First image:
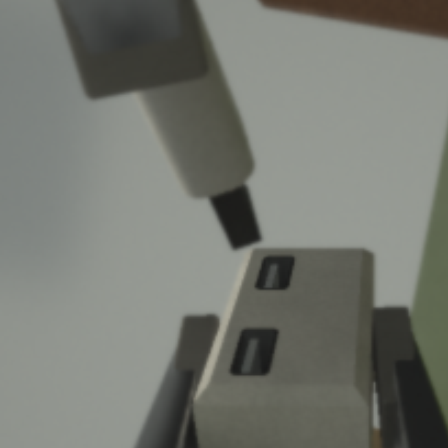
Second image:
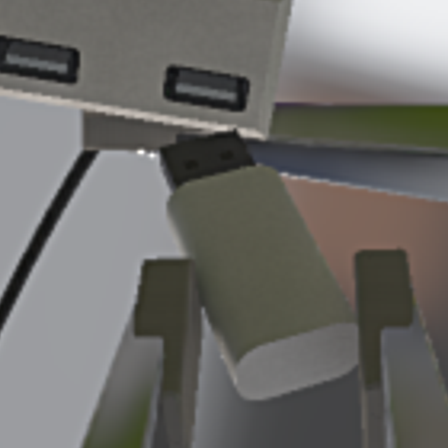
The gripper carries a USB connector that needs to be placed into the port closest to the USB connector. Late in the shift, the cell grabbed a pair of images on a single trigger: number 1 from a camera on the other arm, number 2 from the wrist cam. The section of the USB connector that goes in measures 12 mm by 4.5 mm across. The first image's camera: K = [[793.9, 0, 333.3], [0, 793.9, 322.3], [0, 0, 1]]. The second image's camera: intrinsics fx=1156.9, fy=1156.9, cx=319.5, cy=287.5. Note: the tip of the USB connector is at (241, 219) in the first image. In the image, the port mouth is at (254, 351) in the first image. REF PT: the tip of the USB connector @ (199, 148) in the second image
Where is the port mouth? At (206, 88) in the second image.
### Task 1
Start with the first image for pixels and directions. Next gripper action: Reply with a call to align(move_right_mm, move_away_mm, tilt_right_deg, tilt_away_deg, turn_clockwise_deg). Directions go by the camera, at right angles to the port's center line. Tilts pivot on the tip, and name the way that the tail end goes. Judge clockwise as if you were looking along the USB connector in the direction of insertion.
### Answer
align(0.2, -0.1, 14, 19, 15)
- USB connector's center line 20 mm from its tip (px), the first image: (192, 108)
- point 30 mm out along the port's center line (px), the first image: (238, 173)
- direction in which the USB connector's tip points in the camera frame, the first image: [0.22, 0.60, 0.77]
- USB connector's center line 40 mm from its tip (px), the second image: (291, 341)
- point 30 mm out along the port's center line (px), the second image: (196, 168)
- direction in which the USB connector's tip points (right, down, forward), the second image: [-0.35, -0.67, 0.65]
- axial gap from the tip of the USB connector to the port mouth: 22.9 mm
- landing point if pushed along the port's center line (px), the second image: (206, 90)
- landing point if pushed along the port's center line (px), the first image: (253, 350)
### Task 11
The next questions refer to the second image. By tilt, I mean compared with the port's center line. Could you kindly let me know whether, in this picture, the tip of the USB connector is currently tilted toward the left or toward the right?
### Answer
The tip is tilted toward the left.
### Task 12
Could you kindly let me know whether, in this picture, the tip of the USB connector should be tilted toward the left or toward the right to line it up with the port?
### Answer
The tip should be tilted toward the right.
